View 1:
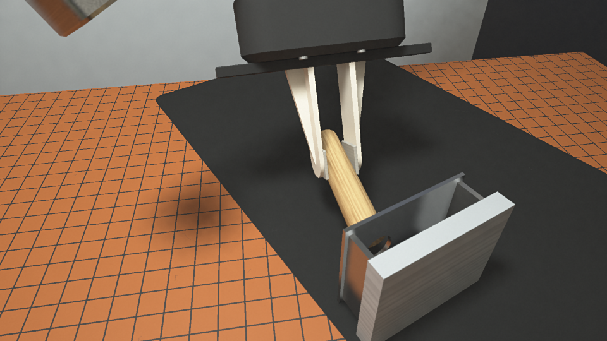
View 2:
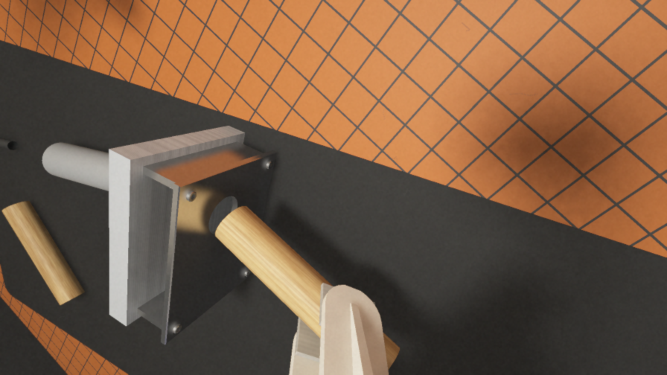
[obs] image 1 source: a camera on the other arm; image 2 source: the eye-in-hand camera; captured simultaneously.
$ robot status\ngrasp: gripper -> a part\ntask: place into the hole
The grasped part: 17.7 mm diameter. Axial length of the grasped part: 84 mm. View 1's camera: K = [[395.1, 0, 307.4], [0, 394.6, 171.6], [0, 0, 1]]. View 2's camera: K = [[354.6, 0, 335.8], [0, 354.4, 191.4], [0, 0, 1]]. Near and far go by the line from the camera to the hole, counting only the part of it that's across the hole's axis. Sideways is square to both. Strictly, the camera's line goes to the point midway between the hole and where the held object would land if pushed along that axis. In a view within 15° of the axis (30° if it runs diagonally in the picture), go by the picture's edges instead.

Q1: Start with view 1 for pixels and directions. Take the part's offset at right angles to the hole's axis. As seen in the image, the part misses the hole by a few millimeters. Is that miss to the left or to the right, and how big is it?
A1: To the right, 1 mm
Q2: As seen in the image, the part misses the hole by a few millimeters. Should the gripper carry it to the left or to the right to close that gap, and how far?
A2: To the left, 1 mm
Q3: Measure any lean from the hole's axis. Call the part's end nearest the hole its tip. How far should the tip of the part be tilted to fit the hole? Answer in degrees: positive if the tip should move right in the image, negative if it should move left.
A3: +15°
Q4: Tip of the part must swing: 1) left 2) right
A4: 2
